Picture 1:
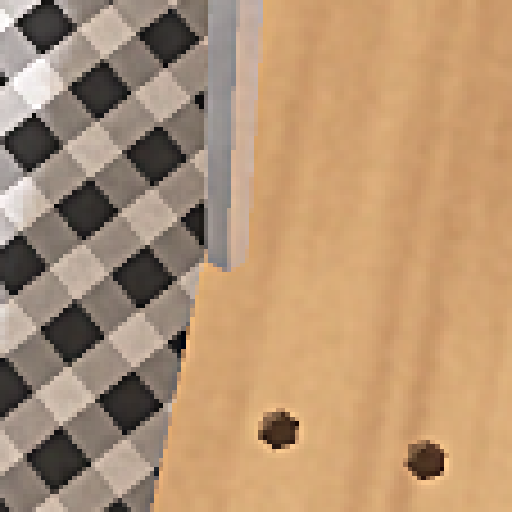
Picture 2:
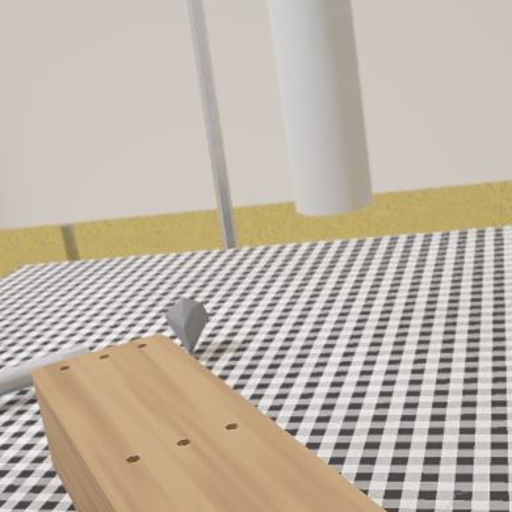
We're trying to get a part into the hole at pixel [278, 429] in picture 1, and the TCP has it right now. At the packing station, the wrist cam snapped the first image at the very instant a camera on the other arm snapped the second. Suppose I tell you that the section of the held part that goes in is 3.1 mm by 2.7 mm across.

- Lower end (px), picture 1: (226, 250)
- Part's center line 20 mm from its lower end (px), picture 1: (229, 160)
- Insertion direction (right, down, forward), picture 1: [0.02, 0.35, 0.94]
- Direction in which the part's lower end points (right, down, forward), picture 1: [0.03, 0.35, 0.94]
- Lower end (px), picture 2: (230, 247)
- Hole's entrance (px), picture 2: (232, 426)
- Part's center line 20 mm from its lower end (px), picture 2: (217, 152)
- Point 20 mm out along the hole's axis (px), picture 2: (217, 343)
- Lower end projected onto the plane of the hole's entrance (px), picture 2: (259, 422)
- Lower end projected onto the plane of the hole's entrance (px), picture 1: (214, 386)

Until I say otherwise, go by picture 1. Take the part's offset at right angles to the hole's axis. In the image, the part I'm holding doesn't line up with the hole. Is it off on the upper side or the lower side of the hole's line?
upper

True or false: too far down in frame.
False

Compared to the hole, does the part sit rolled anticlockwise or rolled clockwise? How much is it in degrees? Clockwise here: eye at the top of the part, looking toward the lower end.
Hard to tell from this view: somewhere between 10° anticlockwise and 38° anticlockwise. I'd look again from closer, or from another side.

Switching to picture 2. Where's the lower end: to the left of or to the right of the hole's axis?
Right

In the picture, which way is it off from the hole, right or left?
right

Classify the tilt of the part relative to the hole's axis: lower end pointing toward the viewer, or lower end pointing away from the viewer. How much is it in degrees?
0°
